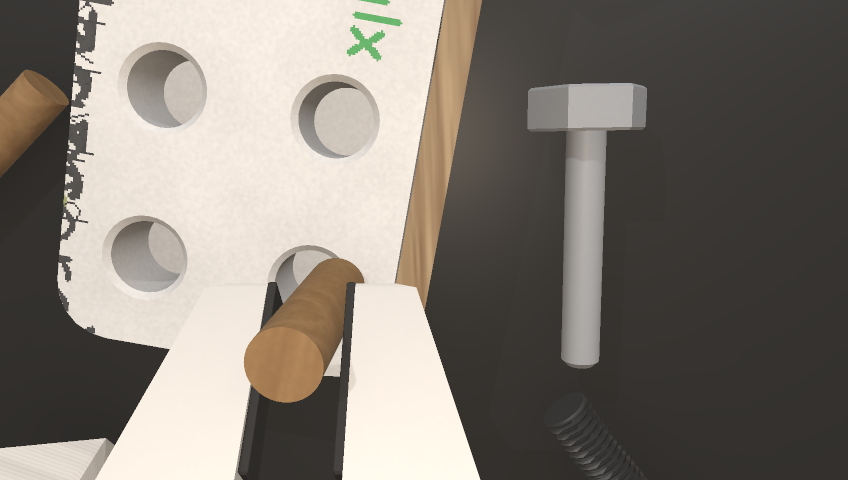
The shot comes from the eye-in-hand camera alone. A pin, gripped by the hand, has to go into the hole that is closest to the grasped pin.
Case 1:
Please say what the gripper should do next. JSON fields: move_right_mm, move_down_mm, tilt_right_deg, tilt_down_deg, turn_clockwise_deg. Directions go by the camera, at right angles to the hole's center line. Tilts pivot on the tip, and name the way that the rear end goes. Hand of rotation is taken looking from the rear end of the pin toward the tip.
{"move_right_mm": -4.4, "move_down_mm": 0.4, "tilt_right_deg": 3, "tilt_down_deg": -3, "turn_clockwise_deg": 0}
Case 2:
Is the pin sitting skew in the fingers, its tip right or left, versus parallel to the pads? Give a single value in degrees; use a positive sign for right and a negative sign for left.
4
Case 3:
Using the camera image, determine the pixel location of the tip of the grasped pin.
[336, 285]
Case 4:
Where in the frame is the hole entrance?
[309, 287]
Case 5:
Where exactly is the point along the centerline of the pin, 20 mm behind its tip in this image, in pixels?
[307, 329]
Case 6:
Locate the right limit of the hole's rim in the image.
[346, 287]
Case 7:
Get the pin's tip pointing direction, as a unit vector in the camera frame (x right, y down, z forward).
[0.06, -0.23, 0.97]
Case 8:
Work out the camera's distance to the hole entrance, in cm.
10.4 cm
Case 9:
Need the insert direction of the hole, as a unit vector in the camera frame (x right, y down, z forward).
[0.01, -0.17, 0.98]
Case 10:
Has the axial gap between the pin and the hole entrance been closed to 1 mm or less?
Yes
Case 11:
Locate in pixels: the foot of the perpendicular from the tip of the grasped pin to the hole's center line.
[309, 287]
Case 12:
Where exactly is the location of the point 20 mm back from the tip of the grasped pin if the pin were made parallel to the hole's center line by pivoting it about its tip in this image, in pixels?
[314, 322]
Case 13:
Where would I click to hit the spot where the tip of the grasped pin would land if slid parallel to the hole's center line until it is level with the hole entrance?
[337, 284]
